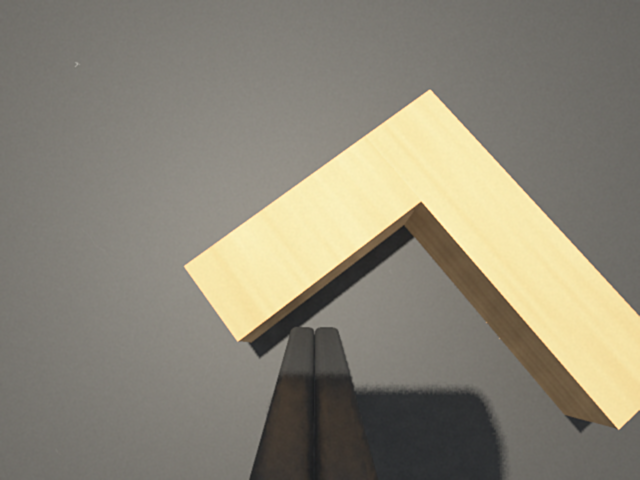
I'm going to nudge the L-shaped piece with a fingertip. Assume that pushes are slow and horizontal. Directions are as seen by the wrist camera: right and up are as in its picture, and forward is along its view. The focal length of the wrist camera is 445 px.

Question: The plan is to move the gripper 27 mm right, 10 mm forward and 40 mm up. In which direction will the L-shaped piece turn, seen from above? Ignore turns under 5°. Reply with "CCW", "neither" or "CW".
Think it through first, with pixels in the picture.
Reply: The push goes from (314, 335) to (400, 200).
In the picture, it goes mostly up.
The center of mass is at (424, 249). Projected to the push's height, it's at (419, 253).
The push's line passes left of the center of mass.
Pushing up, left of the center of mass, turns it clockwise.
Answer: CW

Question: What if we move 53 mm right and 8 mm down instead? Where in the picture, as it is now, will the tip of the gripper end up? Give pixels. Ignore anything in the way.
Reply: (496, 363)

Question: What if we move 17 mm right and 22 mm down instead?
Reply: (372, 411)
